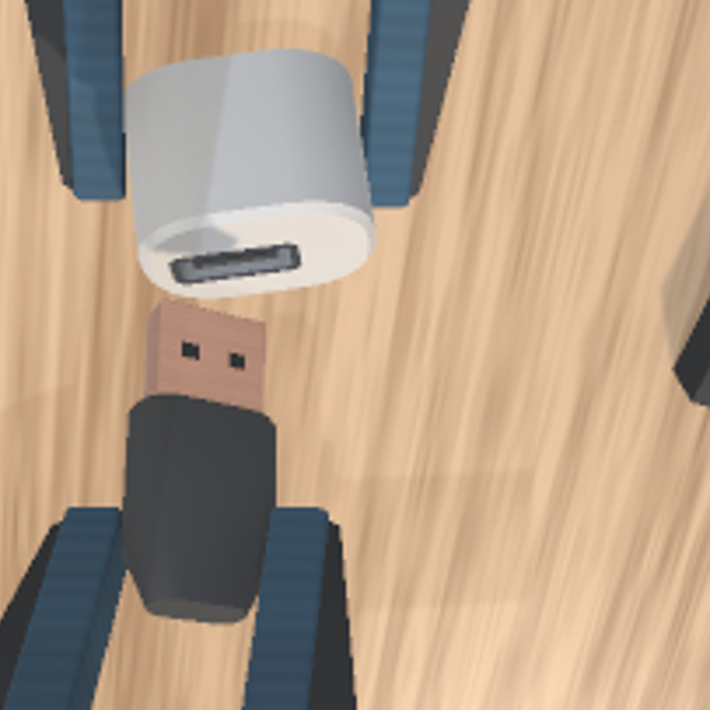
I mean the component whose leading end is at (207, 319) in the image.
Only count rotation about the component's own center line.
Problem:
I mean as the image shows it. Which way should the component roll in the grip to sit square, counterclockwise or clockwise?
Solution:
counterclockwise
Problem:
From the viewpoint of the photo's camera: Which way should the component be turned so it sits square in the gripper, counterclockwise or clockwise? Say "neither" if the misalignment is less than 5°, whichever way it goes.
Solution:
counterclockwise
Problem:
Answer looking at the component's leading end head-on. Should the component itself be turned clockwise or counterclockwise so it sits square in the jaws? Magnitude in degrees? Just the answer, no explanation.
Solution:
clockwise, 30°
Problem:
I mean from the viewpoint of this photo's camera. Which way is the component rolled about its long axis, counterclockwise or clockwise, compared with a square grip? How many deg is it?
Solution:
clockwise, 30°
